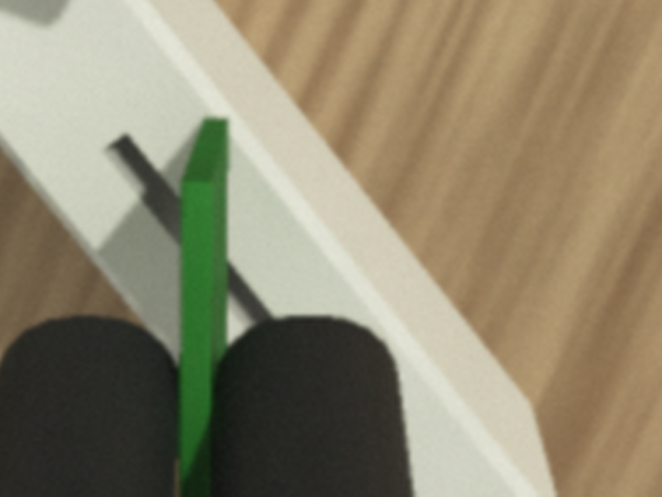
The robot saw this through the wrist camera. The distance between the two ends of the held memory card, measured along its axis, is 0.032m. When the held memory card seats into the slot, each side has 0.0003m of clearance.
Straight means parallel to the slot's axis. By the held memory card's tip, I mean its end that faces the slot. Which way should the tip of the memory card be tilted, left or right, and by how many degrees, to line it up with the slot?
Left, 2 degrees
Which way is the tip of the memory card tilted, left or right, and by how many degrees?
Right, 2 degrees
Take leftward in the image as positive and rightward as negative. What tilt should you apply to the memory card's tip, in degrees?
2°
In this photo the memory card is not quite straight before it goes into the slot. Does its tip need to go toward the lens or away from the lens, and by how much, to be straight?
Toward the lens, 15°
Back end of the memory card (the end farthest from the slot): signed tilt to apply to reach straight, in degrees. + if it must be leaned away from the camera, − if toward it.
15°
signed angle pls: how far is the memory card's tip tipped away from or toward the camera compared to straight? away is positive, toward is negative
+15°
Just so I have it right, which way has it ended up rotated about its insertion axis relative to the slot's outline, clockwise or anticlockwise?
Clockwise
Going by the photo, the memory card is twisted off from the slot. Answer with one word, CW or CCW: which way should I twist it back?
CCW
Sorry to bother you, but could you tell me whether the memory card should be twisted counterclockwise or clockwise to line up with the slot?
Counterclockwise
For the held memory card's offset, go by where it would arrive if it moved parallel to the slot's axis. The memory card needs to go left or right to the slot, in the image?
Left
